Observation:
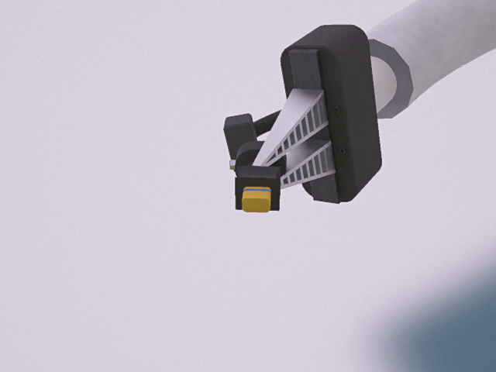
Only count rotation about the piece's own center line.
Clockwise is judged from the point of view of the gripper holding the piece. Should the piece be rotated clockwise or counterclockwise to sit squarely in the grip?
Clockwise

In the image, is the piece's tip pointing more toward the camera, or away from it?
Toward

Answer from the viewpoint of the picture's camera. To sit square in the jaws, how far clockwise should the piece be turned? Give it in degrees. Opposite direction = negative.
-10
